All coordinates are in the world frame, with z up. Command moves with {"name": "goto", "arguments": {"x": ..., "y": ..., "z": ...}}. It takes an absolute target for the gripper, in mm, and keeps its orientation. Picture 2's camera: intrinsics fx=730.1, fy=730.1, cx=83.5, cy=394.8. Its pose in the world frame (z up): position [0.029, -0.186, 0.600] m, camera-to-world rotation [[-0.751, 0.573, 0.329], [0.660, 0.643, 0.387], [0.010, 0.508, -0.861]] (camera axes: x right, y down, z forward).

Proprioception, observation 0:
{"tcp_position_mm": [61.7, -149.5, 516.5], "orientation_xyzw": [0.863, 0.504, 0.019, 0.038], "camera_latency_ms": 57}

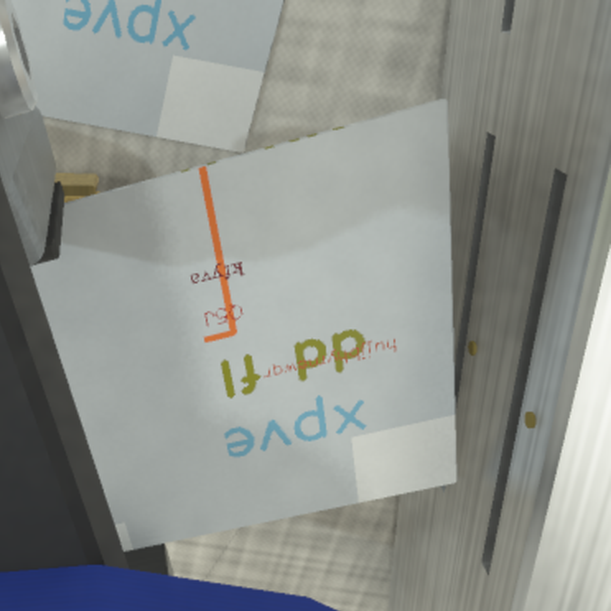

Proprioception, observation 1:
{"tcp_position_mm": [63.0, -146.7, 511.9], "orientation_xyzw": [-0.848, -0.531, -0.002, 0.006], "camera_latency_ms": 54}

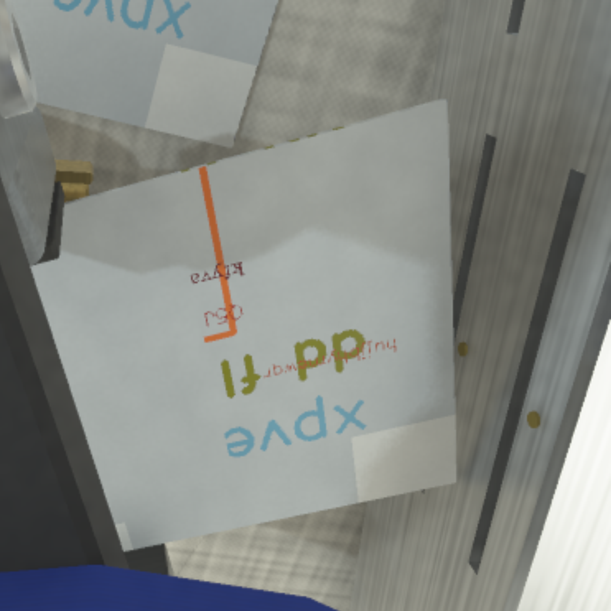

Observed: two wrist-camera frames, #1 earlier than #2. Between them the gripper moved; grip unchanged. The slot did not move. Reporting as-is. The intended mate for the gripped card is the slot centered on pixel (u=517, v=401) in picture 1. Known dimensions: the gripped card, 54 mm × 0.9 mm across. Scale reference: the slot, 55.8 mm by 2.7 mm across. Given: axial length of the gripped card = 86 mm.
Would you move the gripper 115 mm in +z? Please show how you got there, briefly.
Now at [63.0, -146.7, 511.9]
Move by [0.0, 0.0, 115.0]
x: 63.0 + 0.0 = 63.0
y: -146.7 + 0.0 = -146.7
z: 511.9 + 115.0 = 626.9
Answer: {"name": "goto", "arguments": {"x": 63.0, "y": -146.7, "z": 626.9}}
